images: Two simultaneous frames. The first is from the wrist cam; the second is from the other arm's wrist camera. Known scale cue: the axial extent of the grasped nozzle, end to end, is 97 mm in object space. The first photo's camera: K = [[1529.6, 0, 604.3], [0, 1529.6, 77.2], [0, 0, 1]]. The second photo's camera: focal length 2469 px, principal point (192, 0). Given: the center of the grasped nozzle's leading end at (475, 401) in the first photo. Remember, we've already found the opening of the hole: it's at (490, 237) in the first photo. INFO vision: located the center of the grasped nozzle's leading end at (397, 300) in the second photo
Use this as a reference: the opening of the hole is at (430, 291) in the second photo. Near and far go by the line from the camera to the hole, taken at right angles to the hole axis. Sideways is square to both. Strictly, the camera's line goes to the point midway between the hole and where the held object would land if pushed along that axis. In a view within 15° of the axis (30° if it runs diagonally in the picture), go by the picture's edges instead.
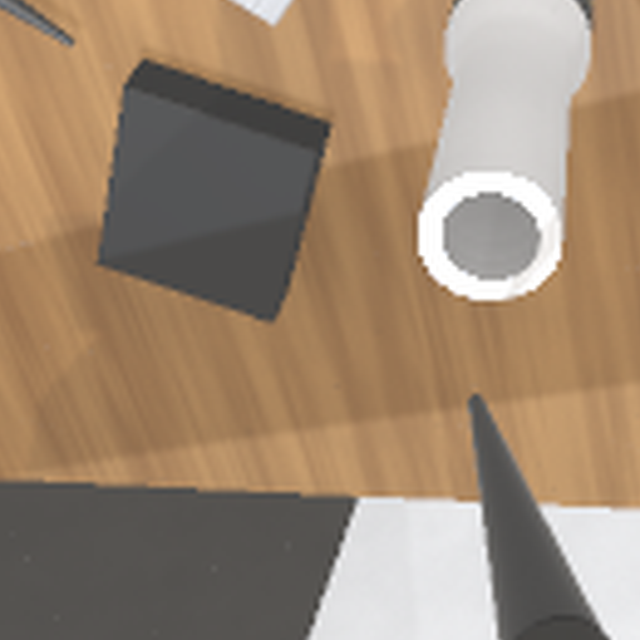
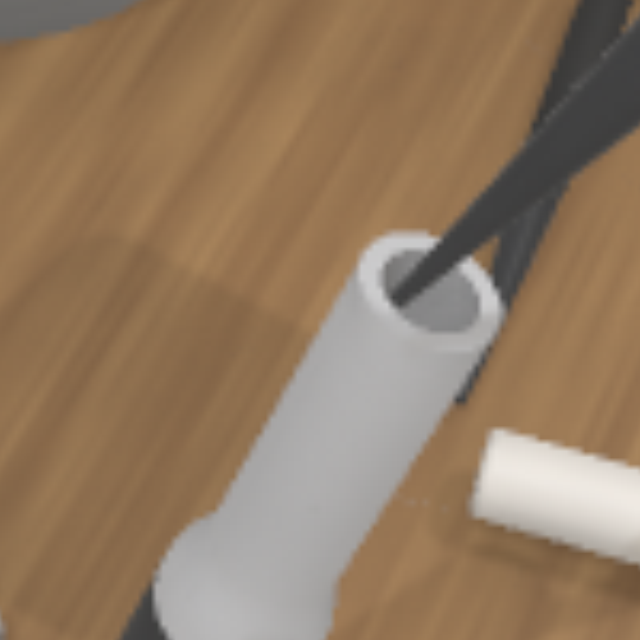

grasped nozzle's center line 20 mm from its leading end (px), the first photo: (503, 489)
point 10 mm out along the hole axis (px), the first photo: (484, 280)
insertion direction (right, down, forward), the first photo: [0.00, -0.38, 0.93]
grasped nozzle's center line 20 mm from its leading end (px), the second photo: (519, 186)
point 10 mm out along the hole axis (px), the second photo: (466, 232)
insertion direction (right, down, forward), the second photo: [-0.32, 0.70, 0.63]
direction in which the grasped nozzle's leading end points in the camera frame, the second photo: [-0.55, 0.62, 0.56]
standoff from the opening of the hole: 10.6 mm
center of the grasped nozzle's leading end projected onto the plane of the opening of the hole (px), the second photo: (359, 363)
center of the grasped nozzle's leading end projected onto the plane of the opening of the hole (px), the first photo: (482, 350)
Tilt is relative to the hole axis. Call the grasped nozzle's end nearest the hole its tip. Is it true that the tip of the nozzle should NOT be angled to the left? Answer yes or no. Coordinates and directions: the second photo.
yes
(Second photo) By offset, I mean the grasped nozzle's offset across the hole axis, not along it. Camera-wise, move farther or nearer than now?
Farther
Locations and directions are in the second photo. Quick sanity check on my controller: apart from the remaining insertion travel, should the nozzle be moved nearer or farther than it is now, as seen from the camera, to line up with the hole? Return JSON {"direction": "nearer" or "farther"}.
{"direction": "farther"}
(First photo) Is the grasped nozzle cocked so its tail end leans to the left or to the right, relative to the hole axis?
right
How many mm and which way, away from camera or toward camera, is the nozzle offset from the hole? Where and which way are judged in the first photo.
15.3 mm away from the camera.
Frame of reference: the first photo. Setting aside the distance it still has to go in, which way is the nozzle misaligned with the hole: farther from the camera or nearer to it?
Farther
